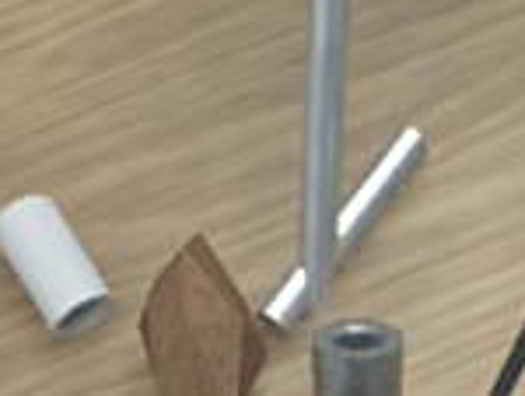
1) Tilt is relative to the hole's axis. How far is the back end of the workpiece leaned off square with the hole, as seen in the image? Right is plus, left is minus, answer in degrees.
3°
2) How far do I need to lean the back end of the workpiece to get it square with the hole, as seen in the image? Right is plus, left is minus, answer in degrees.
-3°
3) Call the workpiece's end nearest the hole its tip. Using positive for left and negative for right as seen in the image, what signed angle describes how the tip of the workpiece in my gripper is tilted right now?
3°
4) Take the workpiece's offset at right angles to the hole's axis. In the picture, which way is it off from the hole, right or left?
left
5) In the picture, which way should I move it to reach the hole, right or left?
right
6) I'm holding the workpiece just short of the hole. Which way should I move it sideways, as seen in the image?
Right.
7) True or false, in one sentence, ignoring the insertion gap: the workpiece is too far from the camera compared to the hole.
True, it is too far from the camera.
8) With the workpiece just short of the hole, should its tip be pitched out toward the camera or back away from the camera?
Back away from the camera
